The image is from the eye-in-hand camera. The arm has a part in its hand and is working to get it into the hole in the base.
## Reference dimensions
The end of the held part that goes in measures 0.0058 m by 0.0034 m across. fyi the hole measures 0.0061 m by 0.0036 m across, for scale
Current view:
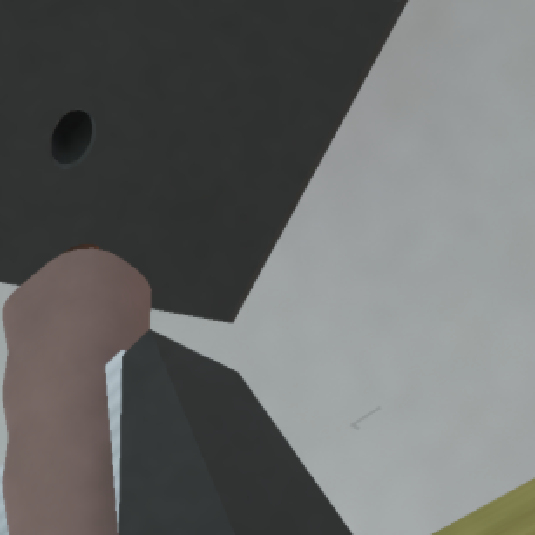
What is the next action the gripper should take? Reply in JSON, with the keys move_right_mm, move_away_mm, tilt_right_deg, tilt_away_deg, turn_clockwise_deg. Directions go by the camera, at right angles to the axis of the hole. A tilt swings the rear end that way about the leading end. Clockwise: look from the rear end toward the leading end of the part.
{"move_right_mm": 0.5, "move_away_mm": -2.0, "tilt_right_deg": 0, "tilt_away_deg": 0, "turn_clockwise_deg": -28}
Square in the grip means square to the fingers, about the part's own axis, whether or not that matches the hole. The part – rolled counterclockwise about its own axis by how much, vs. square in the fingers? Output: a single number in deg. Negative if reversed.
-9
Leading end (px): x=73, y=264
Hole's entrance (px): x=71, y=139
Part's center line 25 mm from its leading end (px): x=86, y=497
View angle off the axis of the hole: 36 degrees
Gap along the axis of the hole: 14.9 mm
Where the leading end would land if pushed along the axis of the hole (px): x=67, y=157
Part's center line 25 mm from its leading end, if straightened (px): x=86, y=497
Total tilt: 0 degrees
